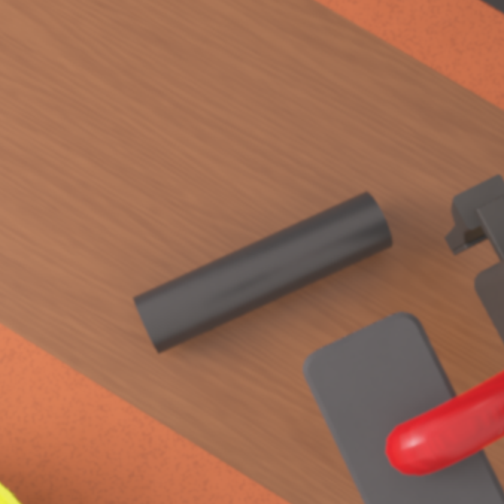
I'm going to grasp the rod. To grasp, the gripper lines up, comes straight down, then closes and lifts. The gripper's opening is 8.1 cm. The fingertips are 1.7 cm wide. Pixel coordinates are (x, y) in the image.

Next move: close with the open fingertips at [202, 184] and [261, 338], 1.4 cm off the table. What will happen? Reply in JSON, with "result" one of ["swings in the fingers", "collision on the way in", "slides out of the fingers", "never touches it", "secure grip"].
{"result": "secure grip"}
